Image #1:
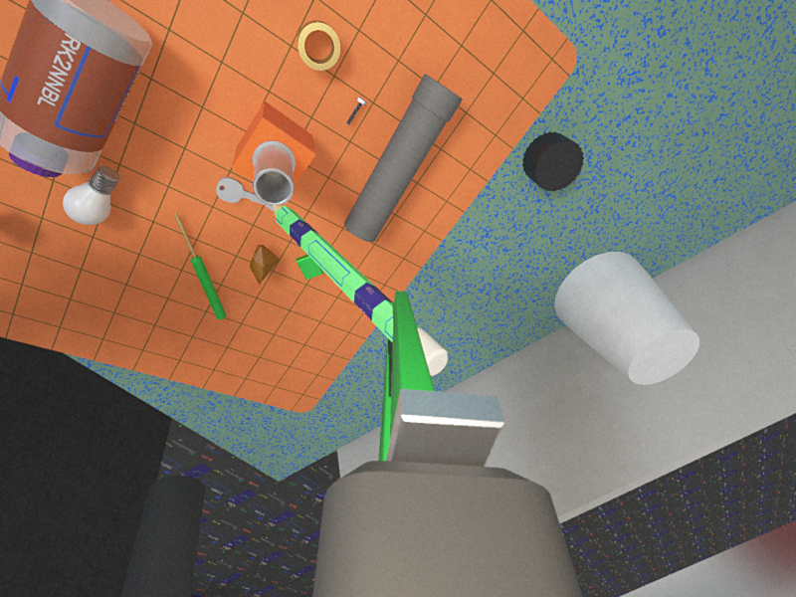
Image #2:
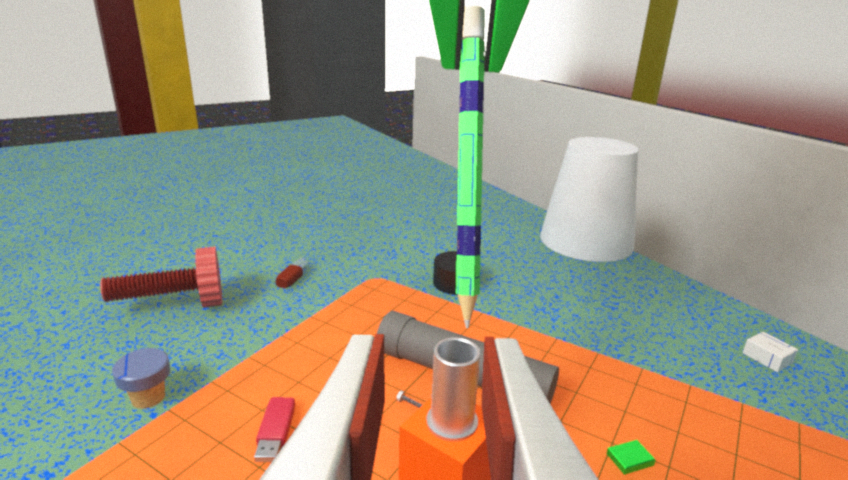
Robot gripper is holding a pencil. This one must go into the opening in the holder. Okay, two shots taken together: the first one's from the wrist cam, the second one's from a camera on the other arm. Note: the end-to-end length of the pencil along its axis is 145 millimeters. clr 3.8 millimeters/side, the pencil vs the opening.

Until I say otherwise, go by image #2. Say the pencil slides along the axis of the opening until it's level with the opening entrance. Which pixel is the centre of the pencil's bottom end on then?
(465, 351)

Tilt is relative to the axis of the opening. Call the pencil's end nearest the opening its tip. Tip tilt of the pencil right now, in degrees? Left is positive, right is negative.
-3°

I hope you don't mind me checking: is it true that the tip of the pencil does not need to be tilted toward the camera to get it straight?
Yes

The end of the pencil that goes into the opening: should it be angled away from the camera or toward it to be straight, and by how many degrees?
Away from the camera, 21°

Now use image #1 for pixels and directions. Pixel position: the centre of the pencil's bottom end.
(273, 204)

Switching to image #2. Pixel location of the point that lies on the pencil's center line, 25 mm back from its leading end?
(468, 274)

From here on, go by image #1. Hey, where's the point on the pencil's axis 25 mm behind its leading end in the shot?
(291, 222)

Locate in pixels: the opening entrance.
(273, 188)

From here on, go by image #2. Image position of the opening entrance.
(457, 350)

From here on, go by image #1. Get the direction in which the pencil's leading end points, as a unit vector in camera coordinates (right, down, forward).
[-0.55, -0.50, 0.66]

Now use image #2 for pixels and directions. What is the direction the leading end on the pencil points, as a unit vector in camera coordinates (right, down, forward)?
[-0.01, 1.00, 0.06]

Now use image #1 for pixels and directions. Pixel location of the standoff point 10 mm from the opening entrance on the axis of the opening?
(273, 195)

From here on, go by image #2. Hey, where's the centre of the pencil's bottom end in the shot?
(467, 327)

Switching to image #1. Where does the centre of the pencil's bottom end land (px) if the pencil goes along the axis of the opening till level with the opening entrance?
(273, 194)
